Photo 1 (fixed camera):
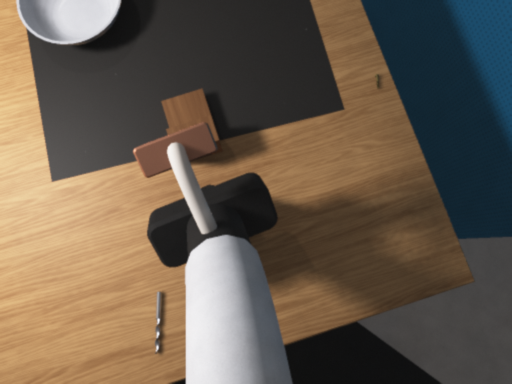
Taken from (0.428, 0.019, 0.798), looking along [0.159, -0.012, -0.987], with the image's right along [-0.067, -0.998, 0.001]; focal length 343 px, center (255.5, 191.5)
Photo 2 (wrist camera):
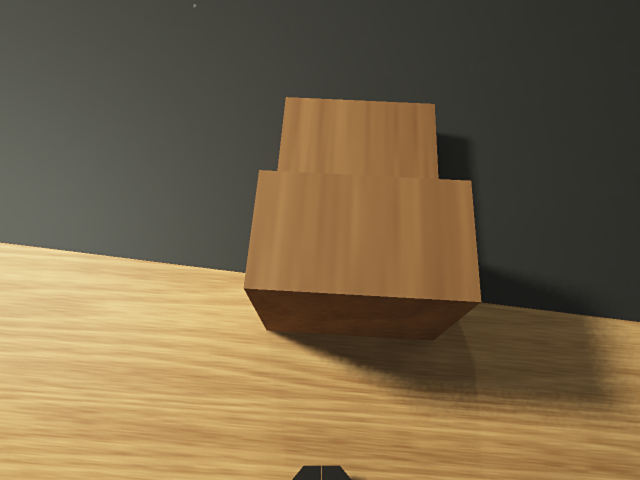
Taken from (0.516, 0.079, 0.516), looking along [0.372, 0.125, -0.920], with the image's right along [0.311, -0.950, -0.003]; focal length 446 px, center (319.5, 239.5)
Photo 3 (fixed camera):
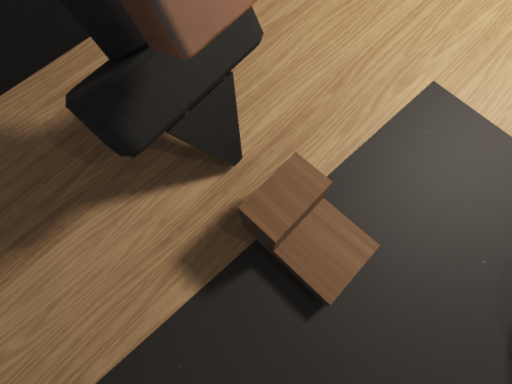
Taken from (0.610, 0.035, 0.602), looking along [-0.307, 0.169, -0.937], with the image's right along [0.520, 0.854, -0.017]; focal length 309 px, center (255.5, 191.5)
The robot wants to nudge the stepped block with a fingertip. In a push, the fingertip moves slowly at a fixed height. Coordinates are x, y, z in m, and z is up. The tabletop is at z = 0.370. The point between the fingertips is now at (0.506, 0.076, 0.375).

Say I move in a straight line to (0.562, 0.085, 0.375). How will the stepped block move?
It slides along with almost no turn.

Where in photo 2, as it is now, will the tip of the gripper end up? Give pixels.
(347, 281)
